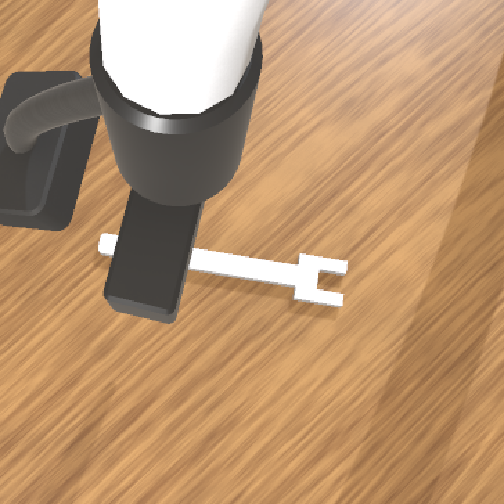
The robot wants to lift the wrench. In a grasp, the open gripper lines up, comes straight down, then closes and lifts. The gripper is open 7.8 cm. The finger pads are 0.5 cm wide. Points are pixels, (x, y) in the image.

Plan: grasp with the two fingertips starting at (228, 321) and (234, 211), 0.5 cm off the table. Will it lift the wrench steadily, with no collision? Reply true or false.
true
